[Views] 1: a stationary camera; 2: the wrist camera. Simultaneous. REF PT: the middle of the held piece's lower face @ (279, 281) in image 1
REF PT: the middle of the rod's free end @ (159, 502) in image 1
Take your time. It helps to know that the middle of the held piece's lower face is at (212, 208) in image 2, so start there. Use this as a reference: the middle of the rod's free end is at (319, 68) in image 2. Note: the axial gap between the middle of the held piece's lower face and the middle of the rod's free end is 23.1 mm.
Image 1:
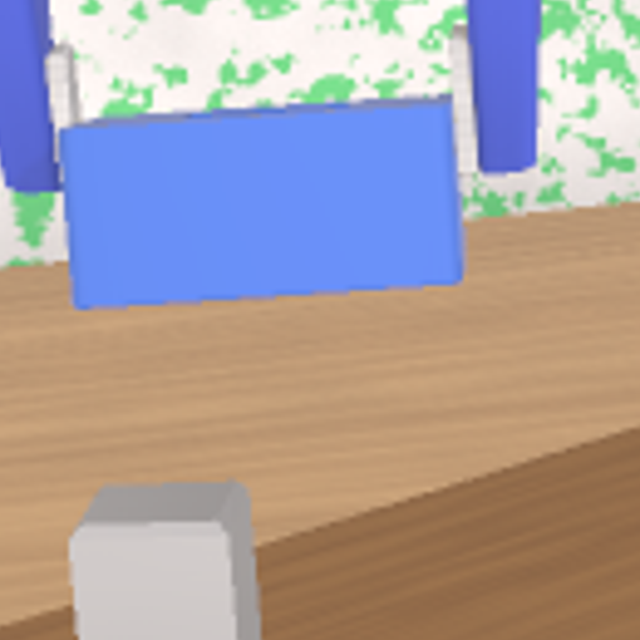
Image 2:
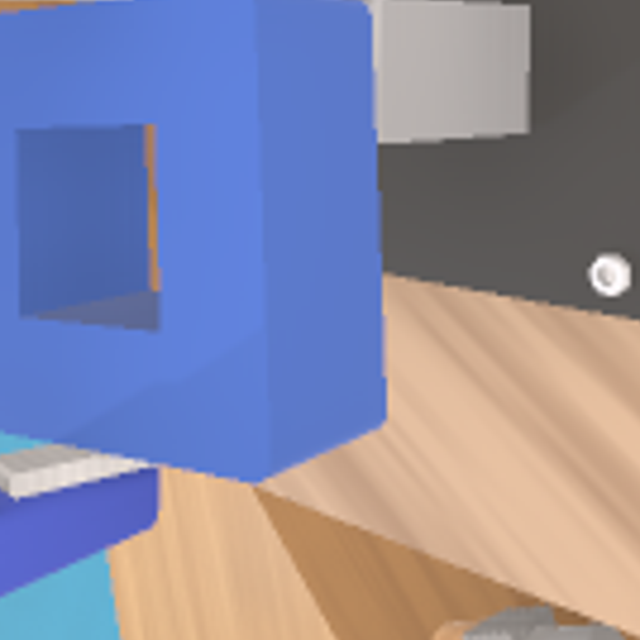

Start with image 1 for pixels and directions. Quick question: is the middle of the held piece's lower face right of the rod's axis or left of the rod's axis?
Right
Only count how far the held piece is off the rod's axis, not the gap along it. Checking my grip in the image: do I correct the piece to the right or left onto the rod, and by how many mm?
Left, 15.2 mm
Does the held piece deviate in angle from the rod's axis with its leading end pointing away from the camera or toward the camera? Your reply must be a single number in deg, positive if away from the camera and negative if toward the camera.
-8
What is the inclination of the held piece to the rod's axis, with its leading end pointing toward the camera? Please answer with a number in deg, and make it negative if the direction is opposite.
+8
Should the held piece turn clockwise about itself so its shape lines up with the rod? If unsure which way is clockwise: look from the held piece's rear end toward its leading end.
Yes
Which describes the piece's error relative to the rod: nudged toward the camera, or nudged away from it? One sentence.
It's nudged away from the camera.
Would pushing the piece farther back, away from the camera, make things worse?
Yes
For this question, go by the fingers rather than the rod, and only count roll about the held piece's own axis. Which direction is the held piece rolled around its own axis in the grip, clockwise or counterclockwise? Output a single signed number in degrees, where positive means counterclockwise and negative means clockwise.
+4
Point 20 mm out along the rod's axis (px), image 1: (143, 327)
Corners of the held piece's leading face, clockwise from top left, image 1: (70, 310), (114, 278), (466, 254), (463, 284)
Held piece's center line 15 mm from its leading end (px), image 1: (268, 144)
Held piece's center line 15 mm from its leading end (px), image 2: (111, 221)
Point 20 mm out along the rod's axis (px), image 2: (197, 69)
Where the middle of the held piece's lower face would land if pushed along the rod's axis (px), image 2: (355, 191)
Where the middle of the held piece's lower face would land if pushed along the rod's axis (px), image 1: (295, 482)
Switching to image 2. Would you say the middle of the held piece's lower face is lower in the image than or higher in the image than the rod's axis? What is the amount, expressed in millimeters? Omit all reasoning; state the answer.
Lower, 15.0 mm
